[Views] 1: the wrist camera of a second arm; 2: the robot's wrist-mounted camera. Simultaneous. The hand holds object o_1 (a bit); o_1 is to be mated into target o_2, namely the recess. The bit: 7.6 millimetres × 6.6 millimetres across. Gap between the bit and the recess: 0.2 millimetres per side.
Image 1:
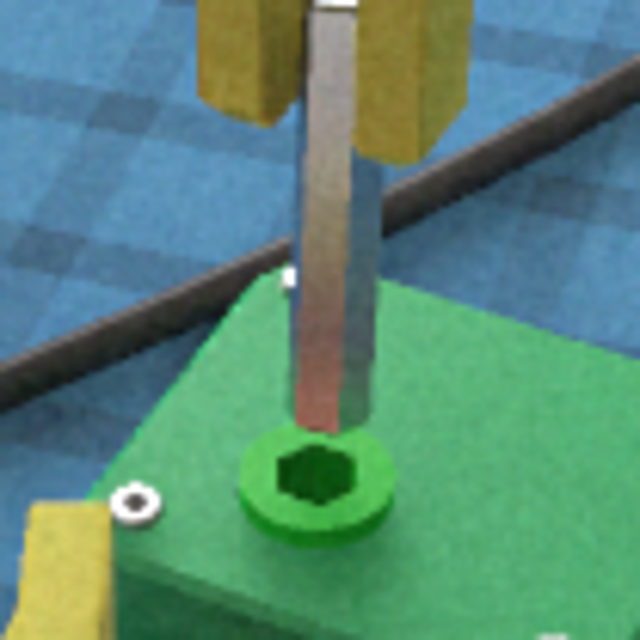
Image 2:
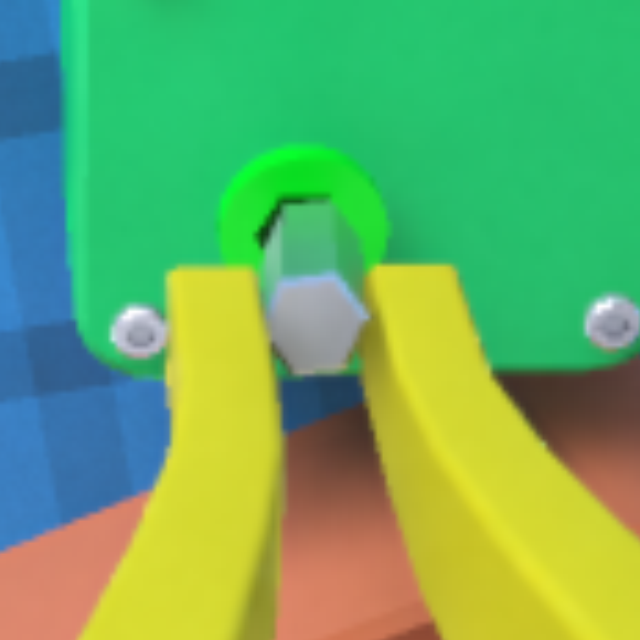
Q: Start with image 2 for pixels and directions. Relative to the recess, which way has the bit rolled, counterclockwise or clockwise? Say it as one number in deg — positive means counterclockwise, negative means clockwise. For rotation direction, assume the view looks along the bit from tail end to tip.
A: 8
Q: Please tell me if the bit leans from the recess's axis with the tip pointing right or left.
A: right
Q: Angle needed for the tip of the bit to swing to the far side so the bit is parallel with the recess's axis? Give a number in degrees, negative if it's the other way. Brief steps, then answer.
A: If it were straight, the bit would be seen about 26° from end-on
It's seen about 9° from end-on
Its tail end leans 26 - 9 = 17° to the near side, so its tip points to the far side
=> -17
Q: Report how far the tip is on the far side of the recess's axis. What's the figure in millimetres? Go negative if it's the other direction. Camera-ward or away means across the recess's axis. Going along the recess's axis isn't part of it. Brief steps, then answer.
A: Image 2: tip at (312, 242), recess at (303, 235)
Image 1: tip at (327, 419), recess at (316, 474)
Let g be the gap along the axis, d the offset away from image 2's camera, and s the offset to the right in image 2
s ≈ 0.5 mm
In image 2 it looks 0.7 mm out along the axis: 0.44 g + 0.9 d = 0.7
In image 1 it looks 4.7 mm out along the axis: 0.71 g - 0.69 d - 0.12 s = 4.7
Solving: g = 5.1 mm, d = -1.7 mm
=> -1.7
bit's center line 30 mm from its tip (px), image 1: (343, 82)
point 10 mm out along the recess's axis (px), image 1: (318, 389)
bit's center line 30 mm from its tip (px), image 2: (313, 307)
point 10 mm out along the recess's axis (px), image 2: (317, 290)
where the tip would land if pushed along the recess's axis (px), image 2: (305, 215)
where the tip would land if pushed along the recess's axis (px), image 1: (326, 461)
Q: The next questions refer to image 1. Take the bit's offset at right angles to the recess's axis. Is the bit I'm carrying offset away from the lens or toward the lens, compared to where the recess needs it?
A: It's offset away from the lens.
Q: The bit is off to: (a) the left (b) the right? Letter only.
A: b
